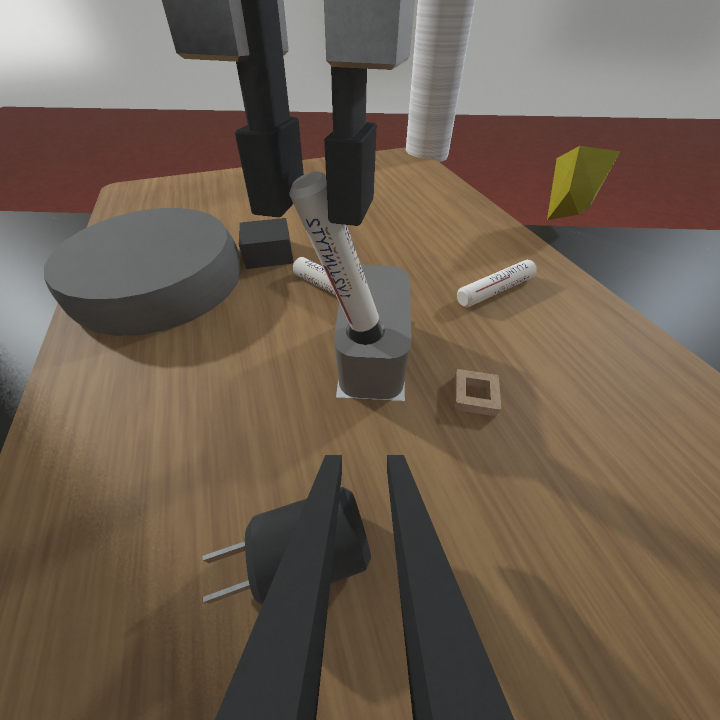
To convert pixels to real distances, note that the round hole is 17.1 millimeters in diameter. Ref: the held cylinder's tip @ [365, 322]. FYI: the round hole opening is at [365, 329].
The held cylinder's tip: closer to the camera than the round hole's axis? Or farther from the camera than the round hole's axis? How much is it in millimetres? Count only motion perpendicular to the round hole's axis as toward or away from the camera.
1.0 mm farther

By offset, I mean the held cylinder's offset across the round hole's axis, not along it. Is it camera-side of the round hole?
No.

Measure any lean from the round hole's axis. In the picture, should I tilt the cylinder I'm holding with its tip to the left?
Yes
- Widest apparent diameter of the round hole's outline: 35 px
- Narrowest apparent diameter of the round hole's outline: 26 px
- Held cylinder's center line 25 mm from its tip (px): [349, 283]
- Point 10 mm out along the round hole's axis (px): [365, 315]
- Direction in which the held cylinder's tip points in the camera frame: [0.28, 0.58, 0.76]
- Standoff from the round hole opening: 3.9 mm
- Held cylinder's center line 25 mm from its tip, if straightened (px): [365, 282]
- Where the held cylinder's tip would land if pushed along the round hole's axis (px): [365, 328]
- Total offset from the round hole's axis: 1.0 mm
